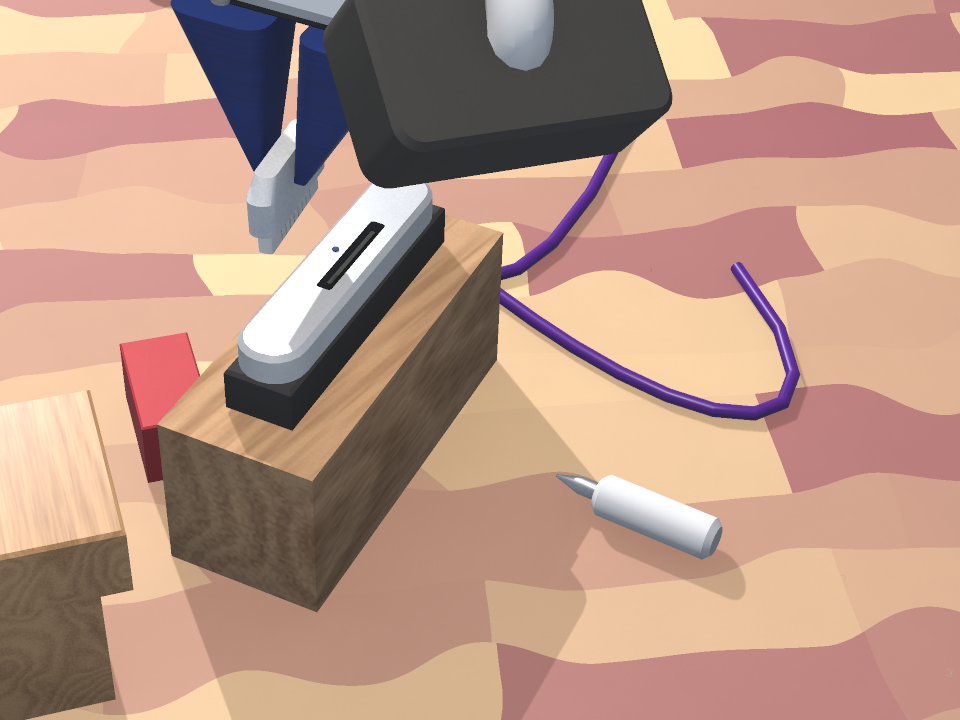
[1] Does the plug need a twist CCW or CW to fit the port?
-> It needs a 7° twist CW.
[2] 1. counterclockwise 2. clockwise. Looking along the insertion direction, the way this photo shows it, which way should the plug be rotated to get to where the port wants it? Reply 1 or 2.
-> 2
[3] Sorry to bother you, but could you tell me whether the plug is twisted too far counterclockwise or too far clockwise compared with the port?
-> Counterclockwise
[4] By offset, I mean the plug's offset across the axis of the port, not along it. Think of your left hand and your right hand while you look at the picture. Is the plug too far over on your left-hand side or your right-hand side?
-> It's too far over on the left-hand side.
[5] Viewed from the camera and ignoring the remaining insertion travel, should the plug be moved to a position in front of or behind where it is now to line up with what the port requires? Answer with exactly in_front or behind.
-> behind
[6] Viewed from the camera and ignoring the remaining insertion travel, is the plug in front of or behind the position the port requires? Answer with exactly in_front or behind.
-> in_front
